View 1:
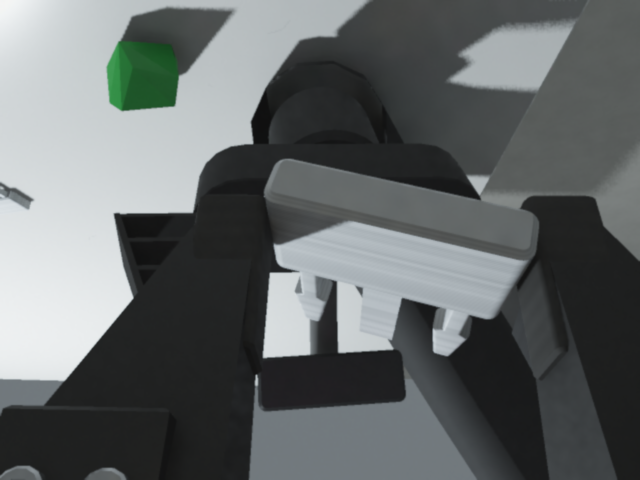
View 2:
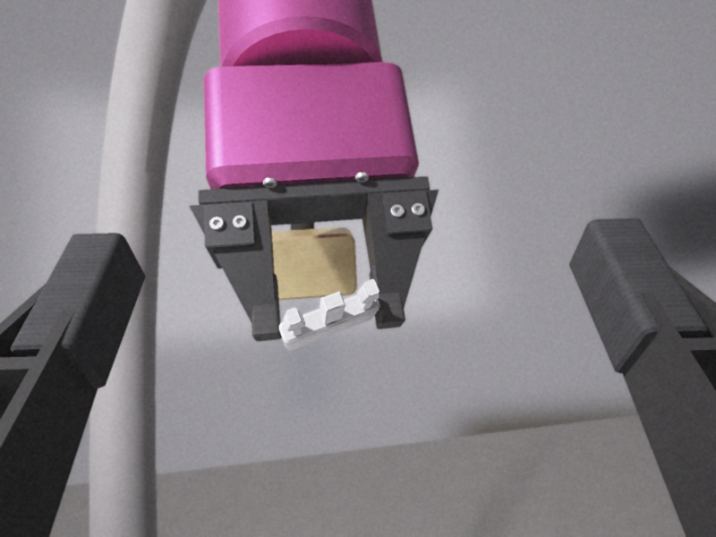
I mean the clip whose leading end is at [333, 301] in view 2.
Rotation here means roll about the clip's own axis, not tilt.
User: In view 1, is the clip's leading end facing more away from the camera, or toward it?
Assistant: Away

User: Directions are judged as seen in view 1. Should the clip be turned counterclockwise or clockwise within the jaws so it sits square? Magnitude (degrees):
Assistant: 15 degrees counterclockwise

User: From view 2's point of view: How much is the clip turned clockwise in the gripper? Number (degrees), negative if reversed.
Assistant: -15

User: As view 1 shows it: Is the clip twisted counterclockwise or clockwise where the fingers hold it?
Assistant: Clockwise

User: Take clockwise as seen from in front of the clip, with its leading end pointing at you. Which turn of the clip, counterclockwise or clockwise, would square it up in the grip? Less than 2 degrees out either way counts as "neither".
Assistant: Clockwise
